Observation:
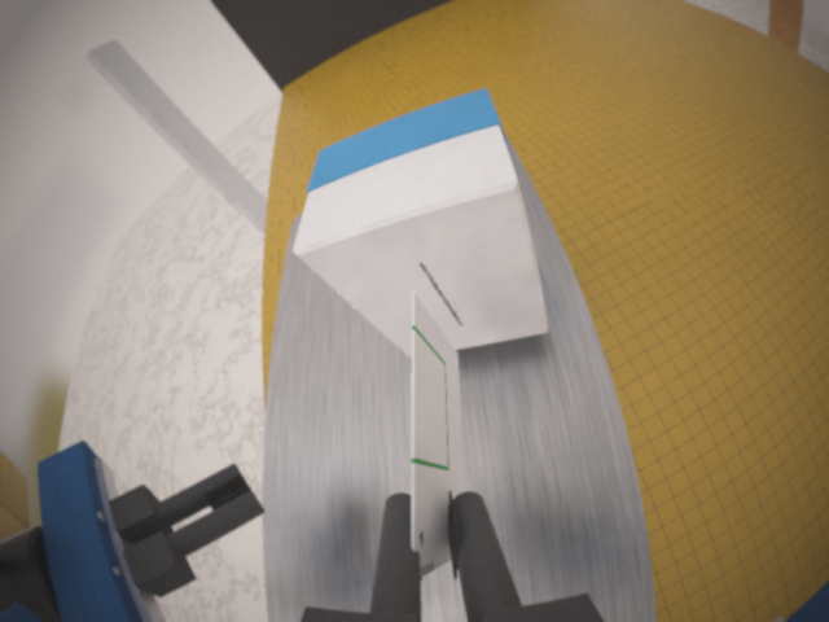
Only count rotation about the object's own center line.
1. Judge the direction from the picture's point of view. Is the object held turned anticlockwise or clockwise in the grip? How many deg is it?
anticlockwise, 21°

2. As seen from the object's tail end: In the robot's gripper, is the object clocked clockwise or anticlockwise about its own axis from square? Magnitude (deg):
anticlockwise, 21°
